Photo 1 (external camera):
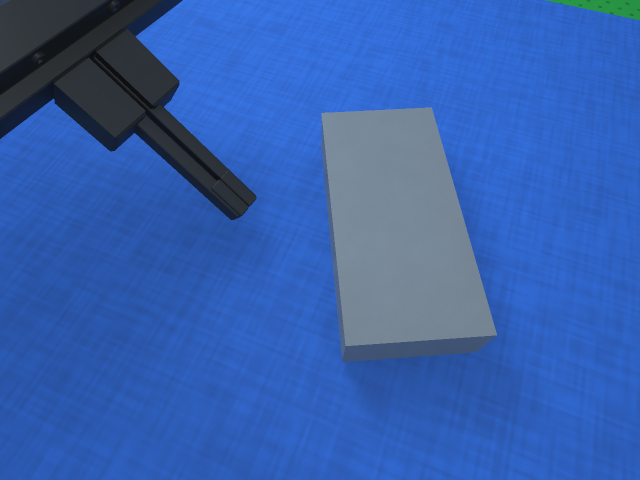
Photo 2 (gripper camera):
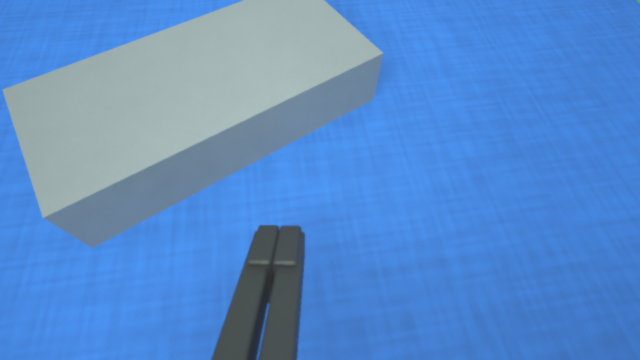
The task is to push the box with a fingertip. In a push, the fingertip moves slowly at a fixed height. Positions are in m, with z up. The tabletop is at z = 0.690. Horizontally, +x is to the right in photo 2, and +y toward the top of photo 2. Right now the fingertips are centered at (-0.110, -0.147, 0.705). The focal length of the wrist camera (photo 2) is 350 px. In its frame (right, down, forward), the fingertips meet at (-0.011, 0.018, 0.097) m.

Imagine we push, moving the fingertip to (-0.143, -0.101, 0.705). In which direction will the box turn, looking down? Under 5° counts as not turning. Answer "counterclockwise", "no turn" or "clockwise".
clockwise

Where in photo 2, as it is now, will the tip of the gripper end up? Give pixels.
(192, 115)

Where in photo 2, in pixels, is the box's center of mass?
(210, 95)

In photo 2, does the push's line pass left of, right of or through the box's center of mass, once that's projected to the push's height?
Left of it

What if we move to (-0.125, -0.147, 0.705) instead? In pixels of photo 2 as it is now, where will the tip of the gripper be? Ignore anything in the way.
(225, 243)
